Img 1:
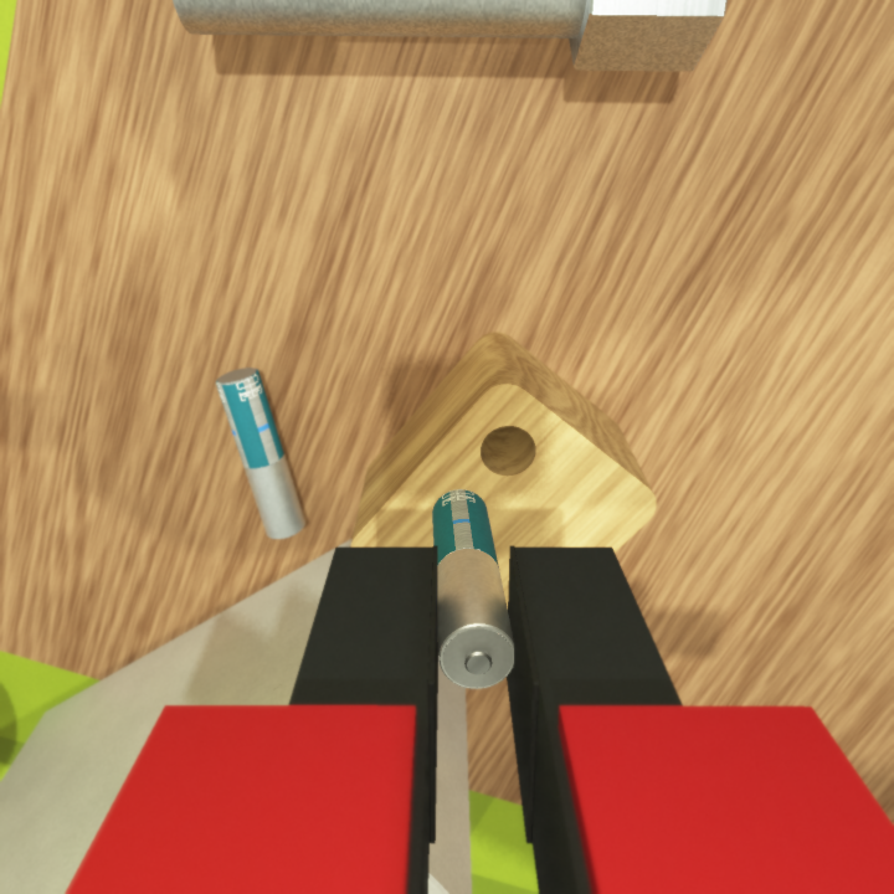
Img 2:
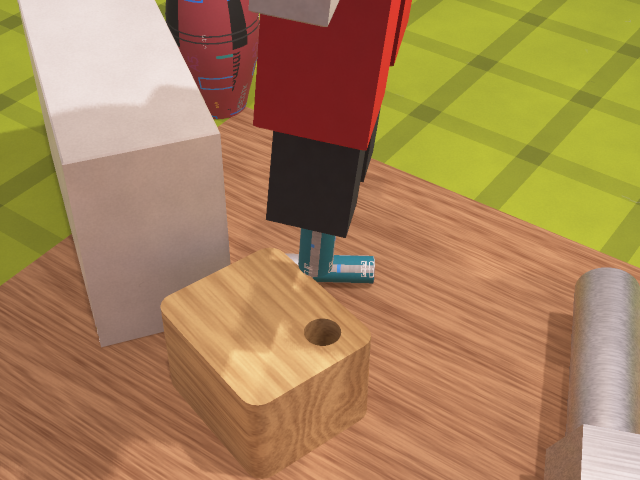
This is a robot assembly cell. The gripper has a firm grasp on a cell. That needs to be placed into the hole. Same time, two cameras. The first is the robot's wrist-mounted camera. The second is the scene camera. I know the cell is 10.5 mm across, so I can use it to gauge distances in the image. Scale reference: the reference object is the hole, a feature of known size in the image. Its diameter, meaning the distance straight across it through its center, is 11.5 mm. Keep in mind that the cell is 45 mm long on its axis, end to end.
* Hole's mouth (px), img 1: [508, 451]
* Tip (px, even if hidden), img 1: [459, 513]
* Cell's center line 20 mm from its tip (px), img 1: [466, 567]
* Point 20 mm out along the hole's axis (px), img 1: [516, 498]
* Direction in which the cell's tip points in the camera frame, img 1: [-0.03, -0.34, 0.94]
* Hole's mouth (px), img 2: [322, 332]
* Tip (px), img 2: [315, 265]
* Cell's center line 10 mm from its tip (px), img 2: [317, 242]
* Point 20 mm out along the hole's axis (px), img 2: [322, 285]
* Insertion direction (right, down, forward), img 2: [0.00, 0.75, 0.66]
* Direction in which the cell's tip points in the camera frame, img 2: [-0.07, 0.71, 0.70]
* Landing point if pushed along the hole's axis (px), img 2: [315, 306]
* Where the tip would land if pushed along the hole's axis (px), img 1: [458, 471]
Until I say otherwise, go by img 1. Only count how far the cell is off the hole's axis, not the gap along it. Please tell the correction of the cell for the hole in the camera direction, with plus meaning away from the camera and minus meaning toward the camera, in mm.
-4 mm
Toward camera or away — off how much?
4 mm away from the camera.
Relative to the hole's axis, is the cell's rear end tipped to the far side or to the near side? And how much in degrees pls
4° to the near side
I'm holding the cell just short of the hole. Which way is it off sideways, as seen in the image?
Left.
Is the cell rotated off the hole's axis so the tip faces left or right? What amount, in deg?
3° left
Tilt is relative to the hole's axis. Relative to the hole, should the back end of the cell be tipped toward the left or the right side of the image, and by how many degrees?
Toward the left side, 3 degrees
